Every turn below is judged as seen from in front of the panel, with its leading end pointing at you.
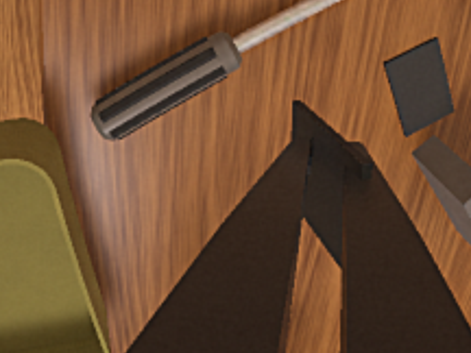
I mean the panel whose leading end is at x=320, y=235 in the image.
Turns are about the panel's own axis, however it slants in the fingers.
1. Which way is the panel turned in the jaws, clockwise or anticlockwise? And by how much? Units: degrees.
Clockwise, 24 degrees
